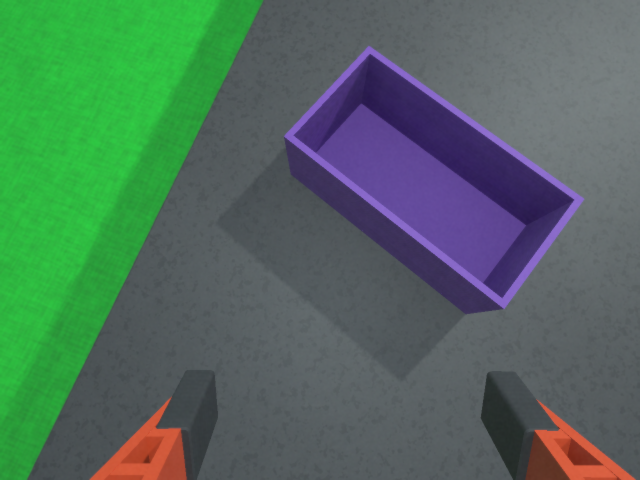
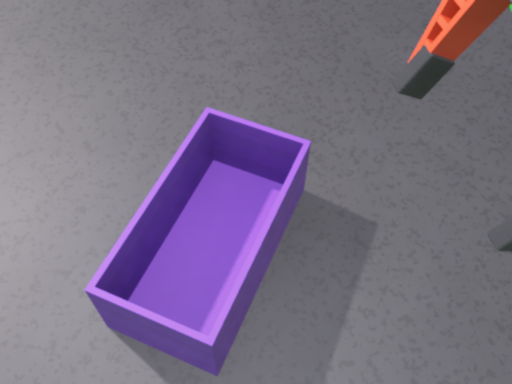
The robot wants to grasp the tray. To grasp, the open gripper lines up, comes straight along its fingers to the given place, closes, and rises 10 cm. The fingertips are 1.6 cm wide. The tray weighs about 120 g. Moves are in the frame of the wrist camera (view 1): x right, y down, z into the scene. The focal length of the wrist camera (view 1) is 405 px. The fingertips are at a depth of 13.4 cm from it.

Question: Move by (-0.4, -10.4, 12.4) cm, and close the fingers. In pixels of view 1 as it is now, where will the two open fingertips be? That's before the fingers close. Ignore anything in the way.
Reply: (260, 157) and (398, 158)

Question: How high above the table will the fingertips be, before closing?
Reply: 3.6 cm

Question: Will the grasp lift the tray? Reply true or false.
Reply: true

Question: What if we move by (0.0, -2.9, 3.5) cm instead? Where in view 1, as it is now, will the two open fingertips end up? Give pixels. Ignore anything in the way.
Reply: (238, 293) and (449, 294)

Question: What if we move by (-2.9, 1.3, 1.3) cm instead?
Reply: (147, 417) and (389, 418)

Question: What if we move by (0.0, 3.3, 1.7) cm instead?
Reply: (228, 464) and (464, 465)
